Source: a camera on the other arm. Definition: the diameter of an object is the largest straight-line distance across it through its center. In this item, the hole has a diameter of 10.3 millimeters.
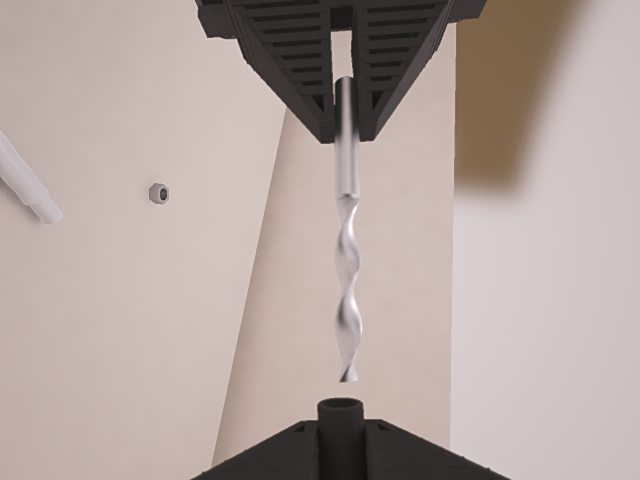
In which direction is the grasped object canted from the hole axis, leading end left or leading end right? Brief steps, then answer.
Leading end at (348, 380)
50 mm back along its center line: (347, 211)
If it were straight, that would be at (339, 213)
The difference has a component of 7.2 px right
At about 3.12 px/mm, that's 7.2 / 3.12 = 2.3 mm
Its back end leans asin(2.3 / 50) = 3° that way, so its leading end points left
=> Left

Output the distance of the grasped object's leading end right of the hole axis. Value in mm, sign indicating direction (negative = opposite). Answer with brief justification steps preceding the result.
Leading end at (348, 380), hole at (340, 402)
Gap along the axis ≈ 6.7 mm
Pushed straight in, it lands at (349, 406)
Its miss has a component of 9.6 px right
Scale that way ≈ 3.52 px/mm
Offset = 9.6 / 3.52 = 2.7 mm
=> 2.7

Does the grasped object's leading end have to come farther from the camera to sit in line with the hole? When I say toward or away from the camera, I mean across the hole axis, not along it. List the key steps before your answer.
Leading end at (348, 380), hole at (340, 402)
Gap along the axis ≈ 6.7 mm
Pushed straight in, it lands at (349, 406)
Its miss has a component of 3.7 px closer to the camera
Scale that way ≈ 0.96 px/mm
Offset = 3.7 / 0.96 = 3.9 mm
=> Yes

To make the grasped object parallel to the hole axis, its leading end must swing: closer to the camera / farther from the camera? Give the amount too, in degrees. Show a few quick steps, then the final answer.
If it were straight, the grasped object would be seen about 80° from end-on
It's seen about 79° from end-on
Its back end leans 80 - 79 = 1° closer to the camera, so its leading end points farther from the camera
=> Closer, 1°
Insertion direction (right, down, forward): [0.03, 0.97, -0.25]
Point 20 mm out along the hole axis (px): (336, 331)
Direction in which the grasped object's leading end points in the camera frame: [-0.01, 0.97, -0.22]
